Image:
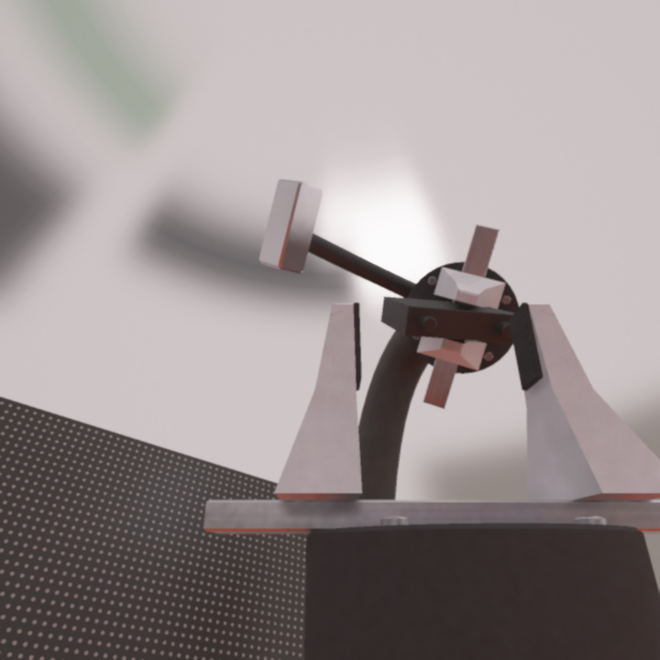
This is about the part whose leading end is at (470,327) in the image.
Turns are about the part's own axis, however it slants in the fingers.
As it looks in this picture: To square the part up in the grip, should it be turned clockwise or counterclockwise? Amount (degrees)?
clockwise, 9 degrees
